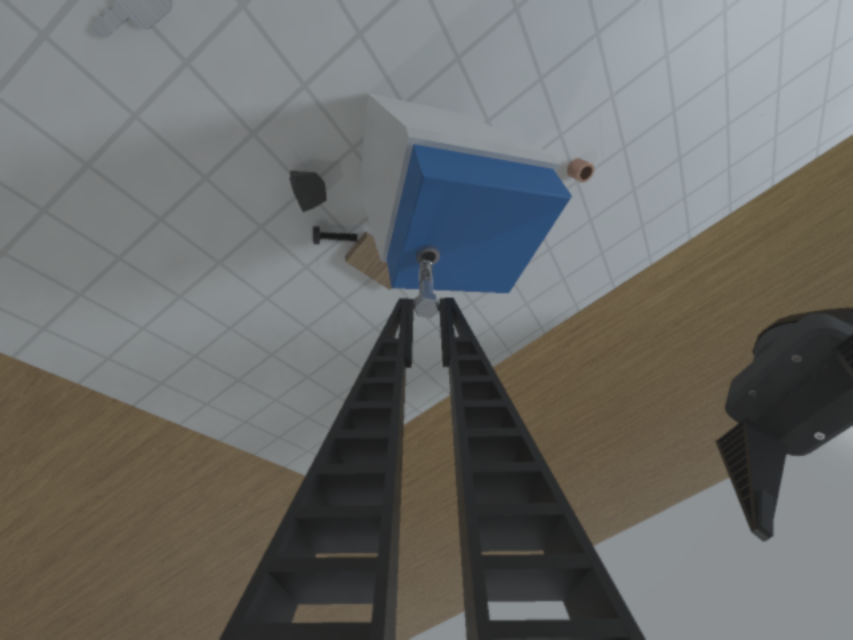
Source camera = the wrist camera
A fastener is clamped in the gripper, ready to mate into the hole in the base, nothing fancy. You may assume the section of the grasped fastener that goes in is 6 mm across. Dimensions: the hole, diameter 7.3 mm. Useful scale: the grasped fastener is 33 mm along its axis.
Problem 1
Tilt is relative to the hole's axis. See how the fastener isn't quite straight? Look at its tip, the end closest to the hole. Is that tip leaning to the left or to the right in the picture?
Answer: Right
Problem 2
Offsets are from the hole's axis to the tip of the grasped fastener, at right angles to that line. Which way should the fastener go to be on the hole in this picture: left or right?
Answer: right
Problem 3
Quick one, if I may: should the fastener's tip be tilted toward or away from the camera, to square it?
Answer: Toward
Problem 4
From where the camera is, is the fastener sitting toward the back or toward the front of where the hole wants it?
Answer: back
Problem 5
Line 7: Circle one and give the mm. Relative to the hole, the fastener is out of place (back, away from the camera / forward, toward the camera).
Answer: Back, away from the camera, 3.7 mm
